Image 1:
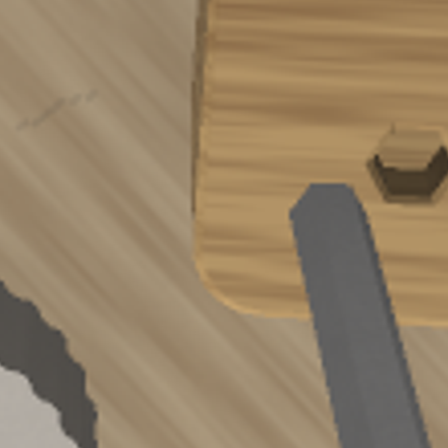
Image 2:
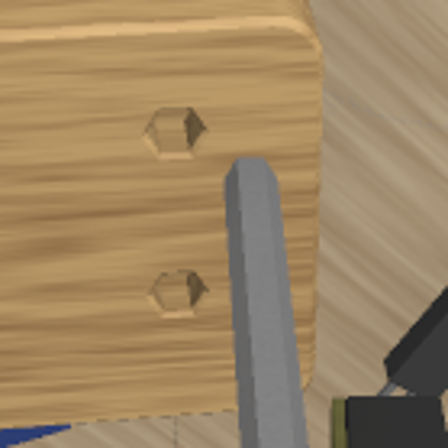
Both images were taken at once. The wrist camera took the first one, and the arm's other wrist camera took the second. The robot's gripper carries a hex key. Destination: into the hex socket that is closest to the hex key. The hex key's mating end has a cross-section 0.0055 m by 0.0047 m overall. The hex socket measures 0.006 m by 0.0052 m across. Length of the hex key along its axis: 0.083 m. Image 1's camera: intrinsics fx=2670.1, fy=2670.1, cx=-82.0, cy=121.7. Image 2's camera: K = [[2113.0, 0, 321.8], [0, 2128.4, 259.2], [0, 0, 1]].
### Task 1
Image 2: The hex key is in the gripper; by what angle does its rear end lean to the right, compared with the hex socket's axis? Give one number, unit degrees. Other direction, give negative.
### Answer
-3
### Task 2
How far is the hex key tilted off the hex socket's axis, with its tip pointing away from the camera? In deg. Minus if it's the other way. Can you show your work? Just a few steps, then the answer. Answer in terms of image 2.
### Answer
If it were straight, the hex key would be seen about 34° from end-on
It's seen about 25° from end-on
Its rear end leans 34 - 25 = 9° nearer to the camera, so its tip points further from the camera
Answer: +9
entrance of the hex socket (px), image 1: [414, 165]
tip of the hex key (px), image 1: [327, 211]
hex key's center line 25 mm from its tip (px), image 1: [376, 412]
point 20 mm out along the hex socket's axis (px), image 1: [439, 267]
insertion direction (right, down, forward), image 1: [0.09, -0.32, 0.94]
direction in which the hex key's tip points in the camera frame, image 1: [0.01, -0.46, 0.89]
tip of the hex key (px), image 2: [250, 177]
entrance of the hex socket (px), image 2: [175, 134]
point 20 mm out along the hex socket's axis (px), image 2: [194, 246]
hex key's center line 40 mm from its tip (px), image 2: [268, 381]
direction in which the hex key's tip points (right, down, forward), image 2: [-0.07, -0.46, 0.89]
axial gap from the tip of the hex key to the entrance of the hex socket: 9.5 mm
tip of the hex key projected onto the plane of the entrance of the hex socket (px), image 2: [239, 126]
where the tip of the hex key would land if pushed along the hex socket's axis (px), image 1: [320, 165]
